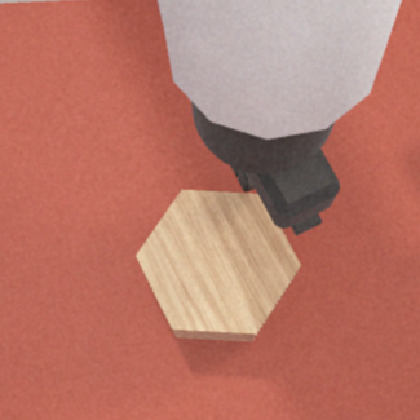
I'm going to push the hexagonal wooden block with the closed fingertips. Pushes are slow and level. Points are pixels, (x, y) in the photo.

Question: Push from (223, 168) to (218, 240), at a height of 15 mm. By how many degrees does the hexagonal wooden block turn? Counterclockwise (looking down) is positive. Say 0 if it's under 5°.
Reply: 0
